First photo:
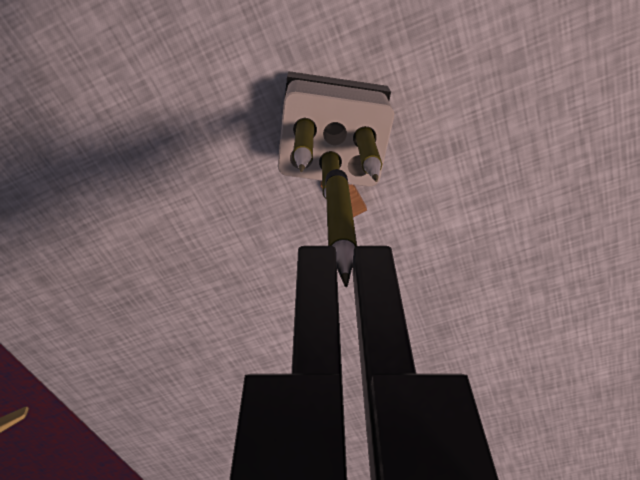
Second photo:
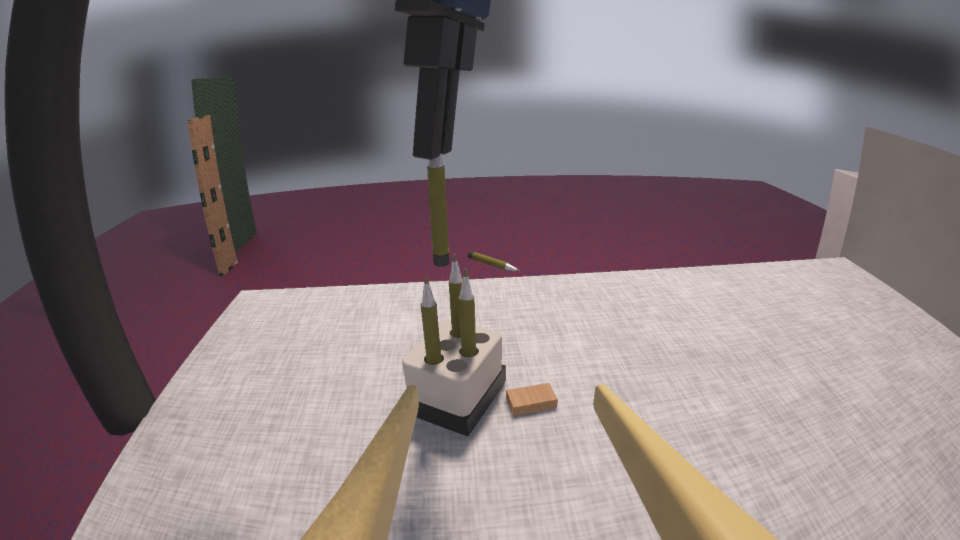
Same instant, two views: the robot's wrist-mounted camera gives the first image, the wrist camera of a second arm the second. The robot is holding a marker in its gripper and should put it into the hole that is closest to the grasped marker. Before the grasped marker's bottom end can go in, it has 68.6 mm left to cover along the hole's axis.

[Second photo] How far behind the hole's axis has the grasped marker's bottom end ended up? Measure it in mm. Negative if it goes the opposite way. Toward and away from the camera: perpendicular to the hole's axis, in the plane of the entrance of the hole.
-2

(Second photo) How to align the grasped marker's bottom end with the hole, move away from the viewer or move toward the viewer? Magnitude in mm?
away, 2 mm
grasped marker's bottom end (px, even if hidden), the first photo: (336, 178)
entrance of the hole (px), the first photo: (335, 133)
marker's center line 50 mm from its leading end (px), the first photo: (340, 227)
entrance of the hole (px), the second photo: (446, 345)
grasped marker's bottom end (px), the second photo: (441, 264)
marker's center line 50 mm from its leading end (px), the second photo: (437, 193)
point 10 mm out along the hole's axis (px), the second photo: (446, 334)
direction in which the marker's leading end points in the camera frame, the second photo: [0.02, 0.91, 0.42]
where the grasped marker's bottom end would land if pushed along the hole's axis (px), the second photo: (447, 346)
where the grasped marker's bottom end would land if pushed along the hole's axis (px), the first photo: (333, 135)
